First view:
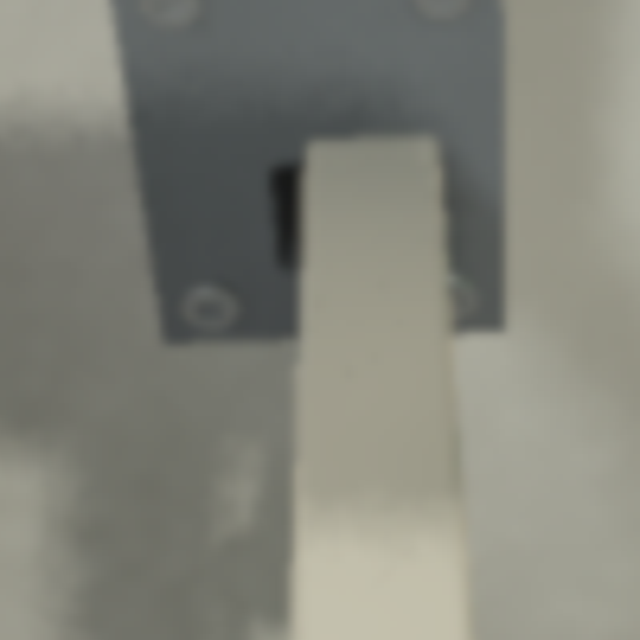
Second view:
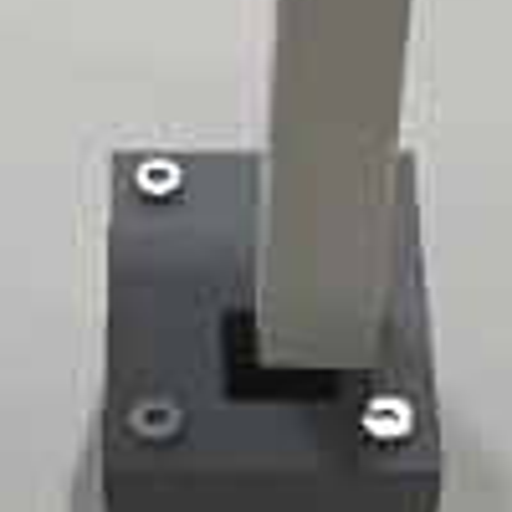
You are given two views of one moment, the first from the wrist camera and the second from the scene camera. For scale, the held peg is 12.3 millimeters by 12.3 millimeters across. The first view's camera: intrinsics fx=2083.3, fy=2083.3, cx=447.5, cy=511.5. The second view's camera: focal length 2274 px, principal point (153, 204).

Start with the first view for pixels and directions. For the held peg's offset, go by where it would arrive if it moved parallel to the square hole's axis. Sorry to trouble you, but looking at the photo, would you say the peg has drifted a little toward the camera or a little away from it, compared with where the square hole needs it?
toward
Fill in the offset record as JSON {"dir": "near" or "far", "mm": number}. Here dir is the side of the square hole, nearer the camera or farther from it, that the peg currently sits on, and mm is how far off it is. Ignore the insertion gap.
{"dir": "near", "mm": 3.2}
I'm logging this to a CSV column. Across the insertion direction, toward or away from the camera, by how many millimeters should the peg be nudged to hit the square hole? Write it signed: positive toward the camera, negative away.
-3.2
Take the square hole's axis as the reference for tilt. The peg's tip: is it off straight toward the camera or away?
Away, by 6°.
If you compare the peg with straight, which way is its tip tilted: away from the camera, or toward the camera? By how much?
Away from the camera, 6 degrees
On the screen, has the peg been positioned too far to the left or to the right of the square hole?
It has been positioned too far to the right.
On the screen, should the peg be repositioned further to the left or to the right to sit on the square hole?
It should be repositioned further to the left.
